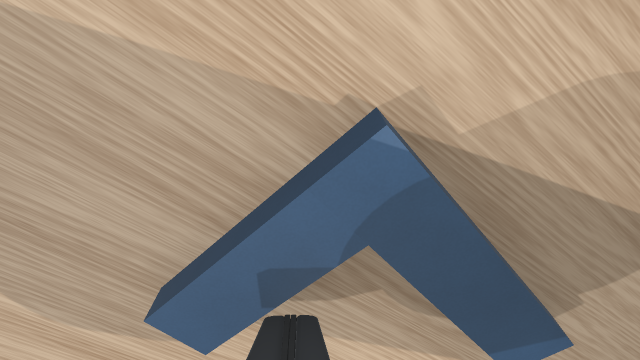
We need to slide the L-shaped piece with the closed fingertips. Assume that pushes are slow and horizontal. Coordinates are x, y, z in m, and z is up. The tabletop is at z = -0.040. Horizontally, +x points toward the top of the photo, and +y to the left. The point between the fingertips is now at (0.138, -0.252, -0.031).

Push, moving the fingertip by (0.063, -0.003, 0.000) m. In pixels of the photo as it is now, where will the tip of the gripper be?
(291, 161)

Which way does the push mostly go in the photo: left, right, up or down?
up

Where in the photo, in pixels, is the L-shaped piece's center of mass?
(374, 266)

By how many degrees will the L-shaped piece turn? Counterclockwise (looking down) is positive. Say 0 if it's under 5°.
-42

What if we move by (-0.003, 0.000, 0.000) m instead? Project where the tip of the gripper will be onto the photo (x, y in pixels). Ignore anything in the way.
(292, 326)
